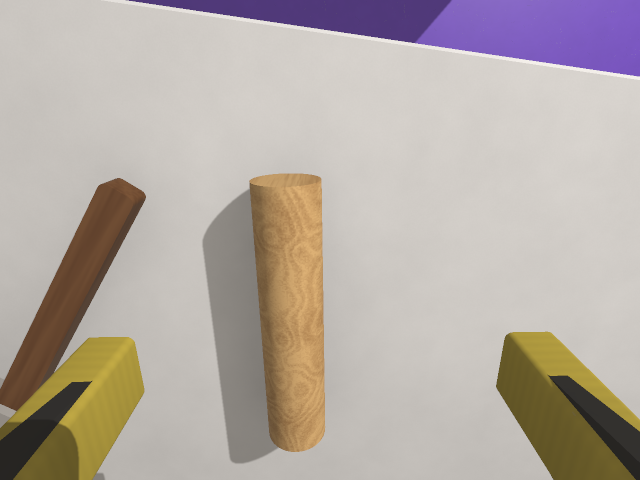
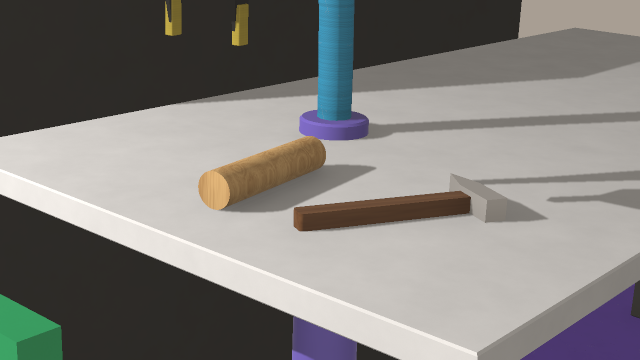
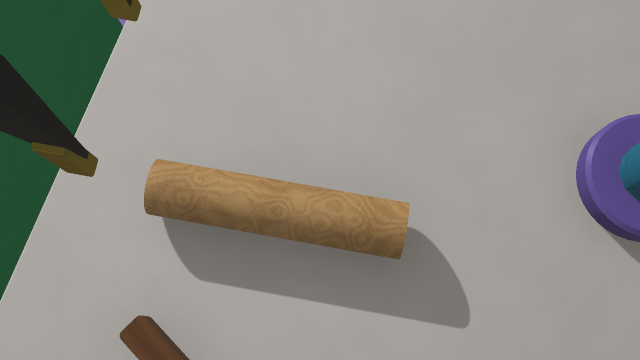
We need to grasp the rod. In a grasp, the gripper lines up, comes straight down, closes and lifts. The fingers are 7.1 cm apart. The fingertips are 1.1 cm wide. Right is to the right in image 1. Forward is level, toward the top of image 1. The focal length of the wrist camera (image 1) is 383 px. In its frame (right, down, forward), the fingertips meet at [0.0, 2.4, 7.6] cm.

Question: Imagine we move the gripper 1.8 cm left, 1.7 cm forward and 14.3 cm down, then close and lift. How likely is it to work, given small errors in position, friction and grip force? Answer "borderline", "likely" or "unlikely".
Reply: unlikely
